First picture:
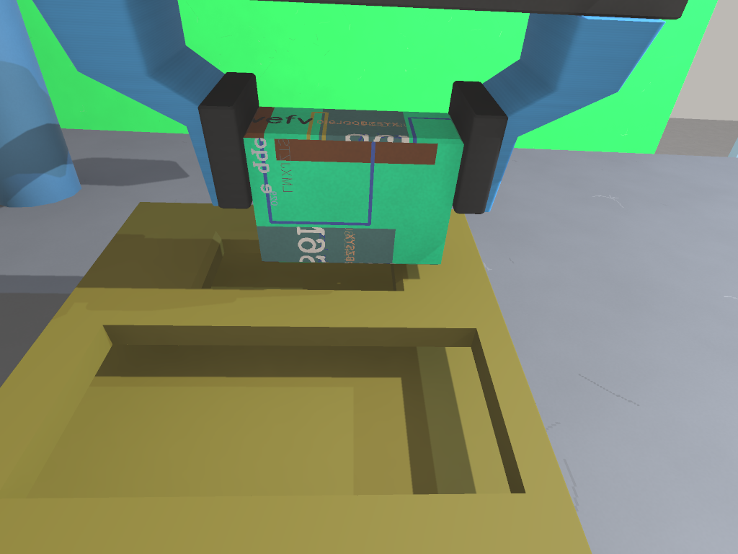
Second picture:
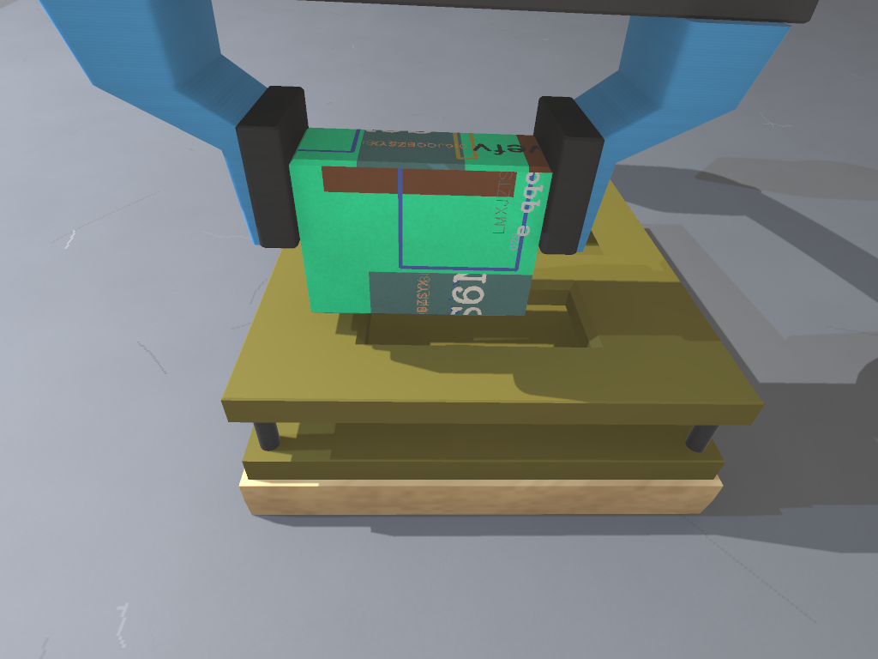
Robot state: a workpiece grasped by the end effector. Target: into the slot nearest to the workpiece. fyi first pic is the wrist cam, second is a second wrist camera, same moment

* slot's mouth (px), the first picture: x=303, y=258
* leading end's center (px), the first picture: x=352, y=245
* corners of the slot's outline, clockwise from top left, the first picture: x=220, y=234, x=391, y=237, x=397, y=286, x=199, y=283
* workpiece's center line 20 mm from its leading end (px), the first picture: x=353, y=186
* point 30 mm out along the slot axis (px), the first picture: x=297, y=170
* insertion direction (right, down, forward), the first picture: [-0.04, 0.76, 0.64]
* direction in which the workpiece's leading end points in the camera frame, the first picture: [-0.04, 0.76, 0.64]
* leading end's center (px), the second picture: x=419, y=292
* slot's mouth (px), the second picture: x=475, y=309
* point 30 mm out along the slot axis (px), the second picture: x=487, y=206
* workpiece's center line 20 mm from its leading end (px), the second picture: x=420, y=223
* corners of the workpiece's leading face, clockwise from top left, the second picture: x=326, y=271, x=510, y=275, x=520, y=316, x=315, y=312
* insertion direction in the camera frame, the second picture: [-0.04, 0.76, 0.64]
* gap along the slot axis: 5.4 mm
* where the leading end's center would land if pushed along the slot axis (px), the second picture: x=418, y=309
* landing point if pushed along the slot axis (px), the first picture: x=352, y=258

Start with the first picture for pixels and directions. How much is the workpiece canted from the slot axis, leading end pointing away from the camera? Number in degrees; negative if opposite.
0.0

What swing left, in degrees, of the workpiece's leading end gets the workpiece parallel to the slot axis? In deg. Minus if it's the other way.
0.0

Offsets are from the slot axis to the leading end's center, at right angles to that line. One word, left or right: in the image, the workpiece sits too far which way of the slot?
right

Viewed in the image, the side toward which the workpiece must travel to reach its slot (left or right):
Left

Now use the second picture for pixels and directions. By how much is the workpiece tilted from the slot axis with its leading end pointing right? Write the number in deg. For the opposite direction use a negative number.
0.0
